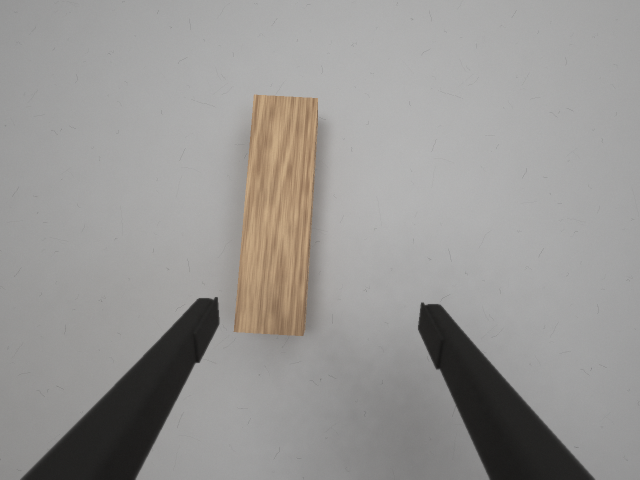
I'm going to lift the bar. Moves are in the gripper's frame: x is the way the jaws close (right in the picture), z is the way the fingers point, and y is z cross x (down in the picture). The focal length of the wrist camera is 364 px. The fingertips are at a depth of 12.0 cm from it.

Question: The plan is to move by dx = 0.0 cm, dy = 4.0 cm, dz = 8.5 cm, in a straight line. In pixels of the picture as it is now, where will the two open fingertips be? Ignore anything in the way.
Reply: (262, 299) and (375, 302)

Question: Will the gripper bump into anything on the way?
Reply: Yes.

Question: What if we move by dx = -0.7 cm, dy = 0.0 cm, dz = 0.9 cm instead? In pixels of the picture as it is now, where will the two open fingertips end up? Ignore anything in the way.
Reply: (207, 296) and (393, 301)

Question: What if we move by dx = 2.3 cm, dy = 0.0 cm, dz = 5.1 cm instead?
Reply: (299, 257) and (442, 260)

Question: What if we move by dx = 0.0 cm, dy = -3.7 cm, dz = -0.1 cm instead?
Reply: (210, 199) and (433, 205)
